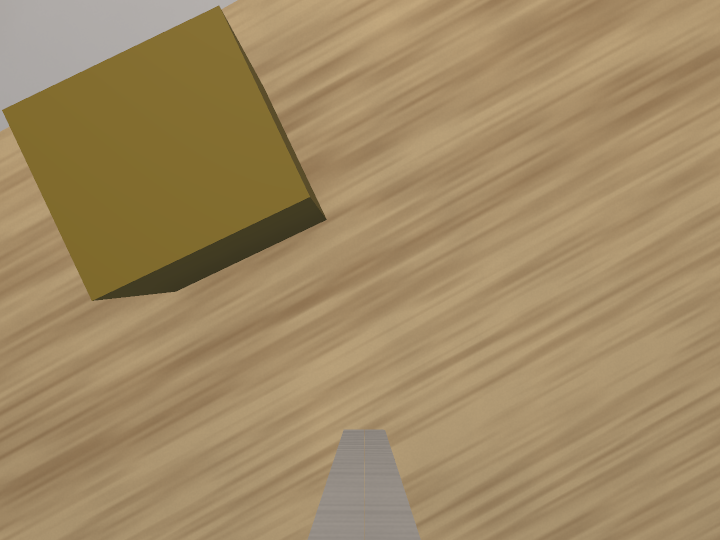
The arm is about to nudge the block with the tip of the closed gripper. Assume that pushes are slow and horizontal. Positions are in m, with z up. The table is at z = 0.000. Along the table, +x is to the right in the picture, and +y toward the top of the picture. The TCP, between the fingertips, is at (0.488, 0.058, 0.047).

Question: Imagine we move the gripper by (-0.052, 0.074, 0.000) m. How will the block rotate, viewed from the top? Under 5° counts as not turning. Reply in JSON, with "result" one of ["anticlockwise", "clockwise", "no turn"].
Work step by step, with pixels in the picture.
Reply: The push goes from (364, 438) to (195, 194).
In the picture, it goes mostly up.
The center of mass is at (193, 174). Projected to the push's height, it's at (171, 162).
The push's line passes through the center of mass.
Pushing up, through the center of mass, slides it with almost no turn.
Answer: {"result": "no turn"}
